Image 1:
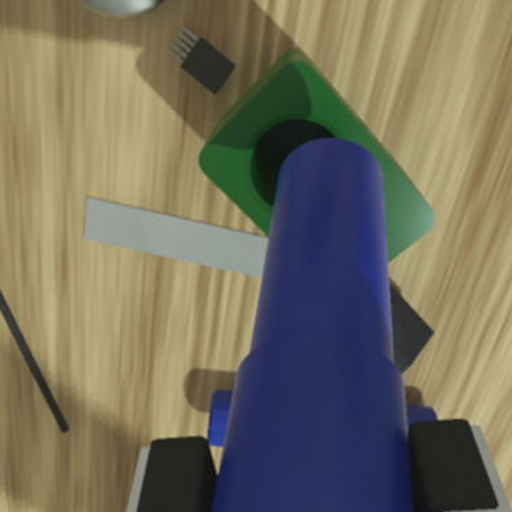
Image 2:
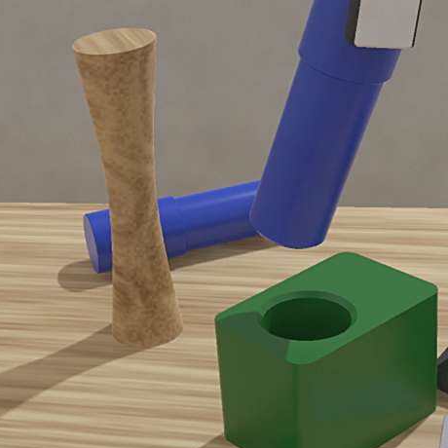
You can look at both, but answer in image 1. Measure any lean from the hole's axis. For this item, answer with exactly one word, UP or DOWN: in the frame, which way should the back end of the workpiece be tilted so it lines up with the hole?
UP
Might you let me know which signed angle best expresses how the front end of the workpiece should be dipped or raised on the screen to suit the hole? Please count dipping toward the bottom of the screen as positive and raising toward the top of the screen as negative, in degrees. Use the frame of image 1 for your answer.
+19°
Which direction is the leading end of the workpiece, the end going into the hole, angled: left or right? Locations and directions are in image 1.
right
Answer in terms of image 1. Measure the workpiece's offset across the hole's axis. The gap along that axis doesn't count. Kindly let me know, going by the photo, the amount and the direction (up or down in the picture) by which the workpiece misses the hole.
Up, 5.7 mm
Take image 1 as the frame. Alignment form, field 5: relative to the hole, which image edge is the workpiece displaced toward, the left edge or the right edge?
Right edge
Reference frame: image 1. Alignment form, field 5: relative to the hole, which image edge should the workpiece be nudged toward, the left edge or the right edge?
Left edge
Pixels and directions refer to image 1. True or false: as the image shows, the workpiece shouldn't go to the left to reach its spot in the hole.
False
